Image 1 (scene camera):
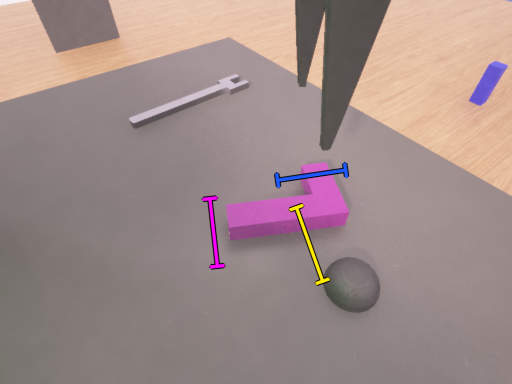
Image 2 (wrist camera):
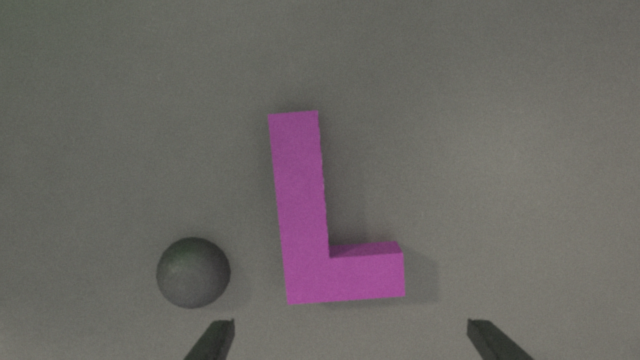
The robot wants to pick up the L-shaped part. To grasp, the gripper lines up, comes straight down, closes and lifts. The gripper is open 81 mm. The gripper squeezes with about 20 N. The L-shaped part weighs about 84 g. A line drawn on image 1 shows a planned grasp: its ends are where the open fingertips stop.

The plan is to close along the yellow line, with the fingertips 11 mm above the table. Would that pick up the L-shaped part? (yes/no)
no
